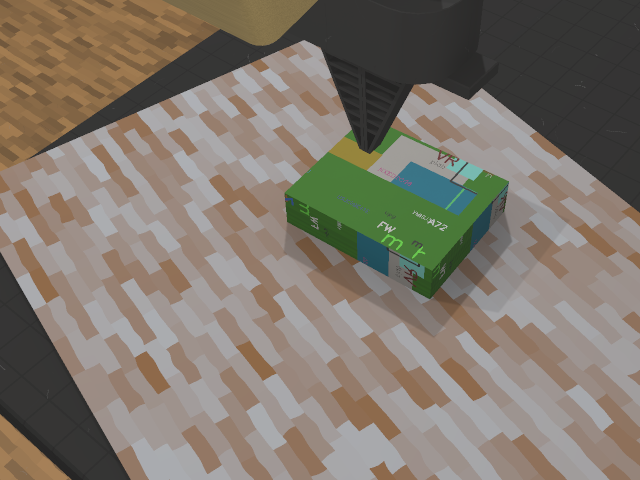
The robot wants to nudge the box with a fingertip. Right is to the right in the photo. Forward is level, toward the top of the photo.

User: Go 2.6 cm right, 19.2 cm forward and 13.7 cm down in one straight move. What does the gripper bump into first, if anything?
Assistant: Nothing
